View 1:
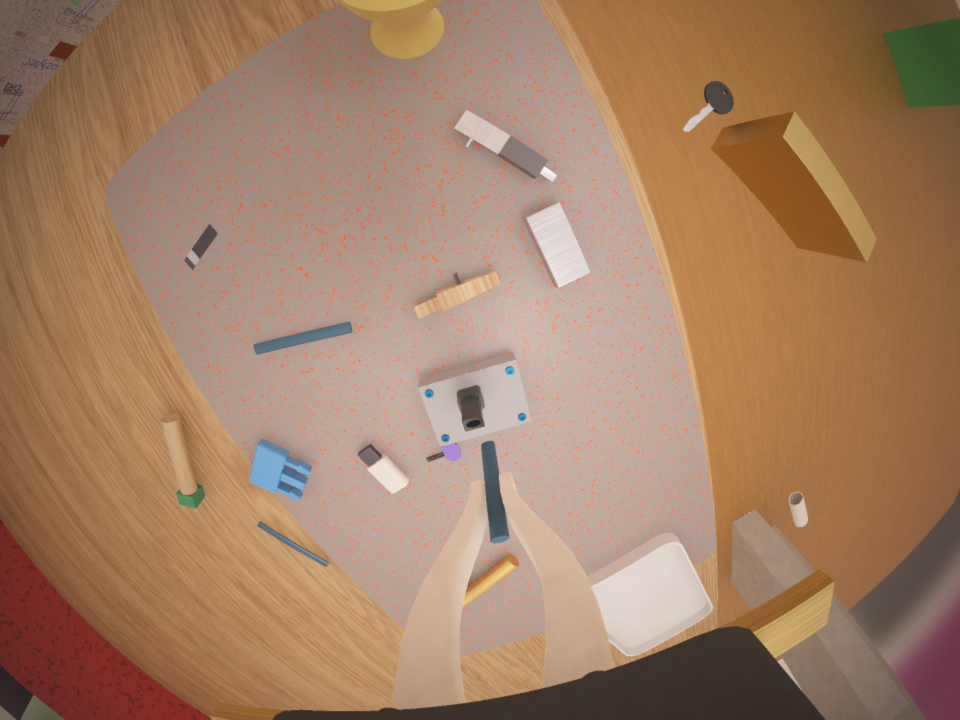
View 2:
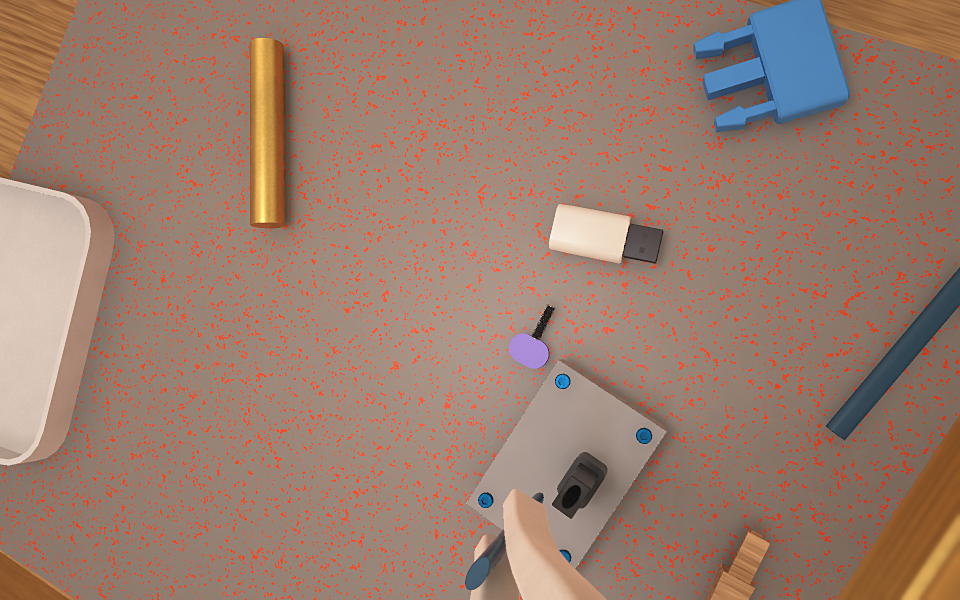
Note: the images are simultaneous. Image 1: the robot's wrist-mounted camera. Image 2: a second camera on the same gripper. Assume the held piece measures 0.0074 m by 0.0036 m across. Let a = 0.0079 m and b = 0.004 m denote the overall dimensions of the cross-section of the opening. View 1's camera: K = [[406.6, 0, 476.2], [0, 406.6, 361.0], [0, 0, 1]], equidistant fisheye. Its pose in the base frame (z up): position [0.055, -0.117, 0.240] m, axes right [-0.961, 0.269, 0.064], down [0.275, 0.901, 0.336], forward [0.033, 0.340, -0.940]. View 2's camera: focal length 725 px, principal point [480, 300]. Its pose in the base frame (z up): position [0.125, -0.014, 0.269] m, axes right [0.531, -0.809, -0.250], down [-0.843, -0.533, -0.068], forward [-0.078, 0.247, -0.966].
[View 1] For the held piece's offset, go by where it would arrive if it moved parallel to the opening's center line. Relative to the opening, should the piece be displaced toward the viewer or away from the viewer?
Toward the viewer
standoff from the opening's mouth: 11.5 mm

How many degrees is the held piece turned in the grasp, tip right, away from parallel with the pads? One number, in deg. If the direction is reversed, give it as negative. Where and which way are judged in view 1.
1
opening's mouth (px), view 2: [571, 497]
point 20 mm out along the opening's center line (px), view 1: [475, 443]
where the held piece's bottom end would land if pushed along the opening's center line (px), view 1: [485, 432]

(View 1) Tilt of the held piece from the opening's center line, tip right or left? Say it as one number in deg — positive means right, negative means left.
1

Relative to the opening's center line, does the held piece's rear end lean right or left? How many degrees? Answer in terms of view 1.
1 degree left
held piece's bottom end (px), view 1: [487, 443]
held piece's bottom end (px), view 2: [535, 503]
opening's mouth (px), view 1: [473, 424]

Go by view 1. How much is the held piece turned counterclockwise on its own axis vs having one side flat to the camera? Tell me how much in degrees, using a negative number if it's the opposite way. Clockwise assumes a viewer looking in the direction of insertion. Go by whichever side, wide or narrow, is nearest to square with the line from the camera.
10
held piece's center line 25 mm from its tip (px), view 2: [519, 522]
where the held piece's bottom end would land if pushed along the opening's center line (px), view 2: [541, 495]
